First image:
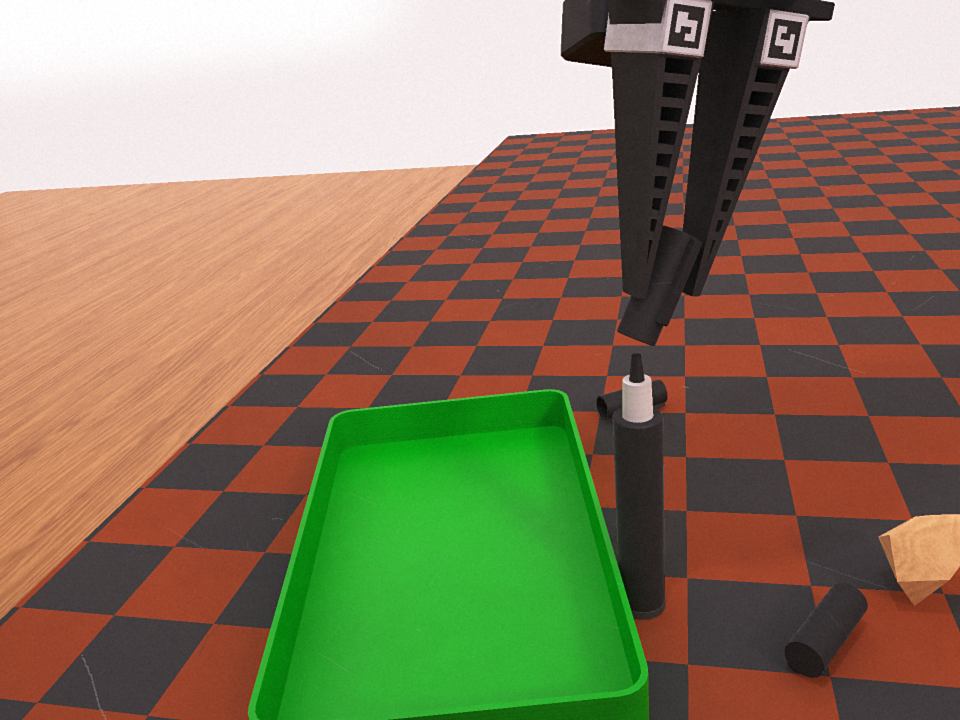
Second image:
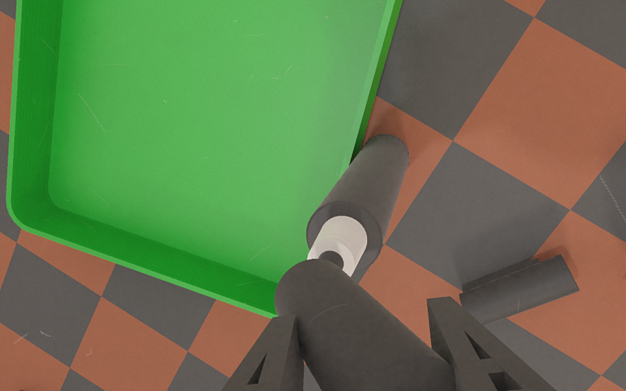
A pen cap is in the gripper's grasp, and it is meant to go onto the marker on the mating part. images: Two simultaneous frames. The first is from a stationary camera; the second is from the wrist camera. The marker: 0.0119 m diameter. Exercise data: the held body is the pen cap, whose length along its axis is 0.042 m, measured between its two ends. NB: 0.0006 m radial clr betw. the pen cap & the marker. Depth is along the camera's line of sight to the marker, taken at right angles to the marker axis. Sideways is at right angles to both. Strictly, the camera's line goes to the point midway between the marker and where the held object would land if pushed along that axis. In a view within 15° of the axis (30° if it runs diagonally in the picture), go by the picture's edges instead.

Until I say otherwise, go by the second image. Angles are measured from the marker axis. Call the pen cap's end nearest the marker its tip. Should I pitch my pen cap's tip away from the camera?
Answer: No.
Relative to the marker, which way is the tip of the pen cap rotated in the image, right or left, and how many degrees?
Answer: Left, 23.9 degrees
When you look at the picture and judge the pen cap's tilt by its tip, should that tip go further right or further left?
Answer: The tip should go further right.
